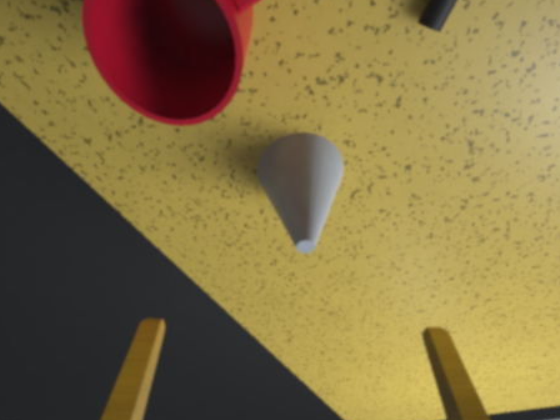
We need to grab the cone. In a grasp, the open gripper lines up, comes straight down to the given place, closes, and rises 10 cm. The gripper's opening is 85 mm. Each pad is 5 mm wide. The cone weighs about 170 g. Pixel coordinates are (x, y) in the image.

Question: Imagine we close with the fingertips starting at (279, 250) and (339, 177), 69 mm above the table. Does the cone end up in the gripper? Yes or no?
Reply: Yes
